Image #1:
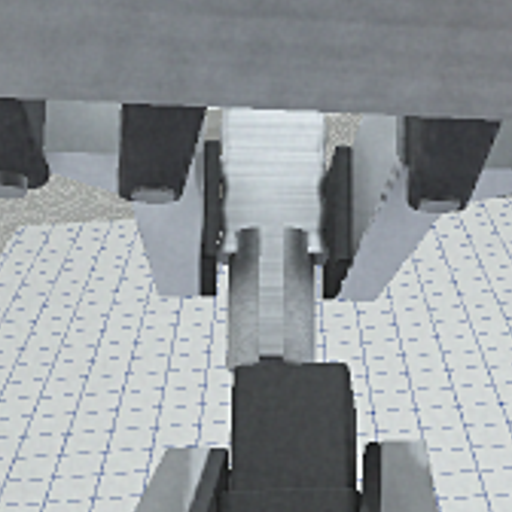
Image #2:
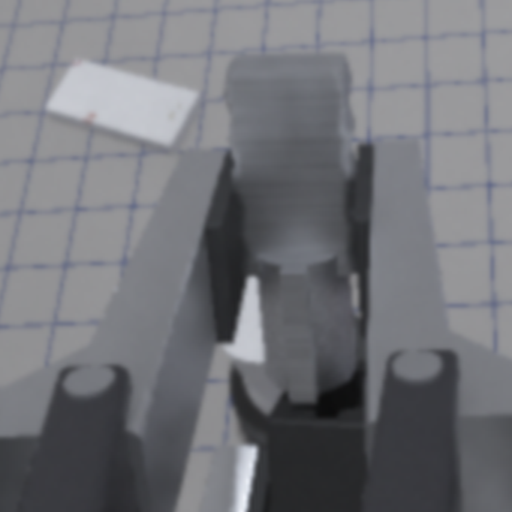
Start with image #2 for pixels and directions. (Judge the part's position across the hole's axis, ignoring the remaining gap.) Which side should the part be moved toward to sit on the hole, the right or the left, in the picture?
right

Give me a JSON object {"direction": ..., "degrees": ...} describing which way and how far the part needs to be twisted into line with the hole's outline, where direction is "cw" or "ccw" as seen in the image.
{"direction": "cw", "degrees": 6}

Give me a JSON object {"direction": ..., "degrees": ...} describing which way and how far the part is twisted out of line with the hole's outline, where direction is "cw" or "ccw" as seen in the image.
{"direction": "ccw", "degrees": 6}

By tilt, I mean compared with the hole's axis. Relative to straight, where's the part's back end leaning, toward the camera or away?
It's leaning toward the camera.

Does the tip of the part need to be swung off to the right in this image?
No.

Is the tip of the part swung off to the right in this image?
Yes.

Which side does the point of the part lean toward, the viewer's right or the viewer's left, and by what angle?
The viewer's right, 2°
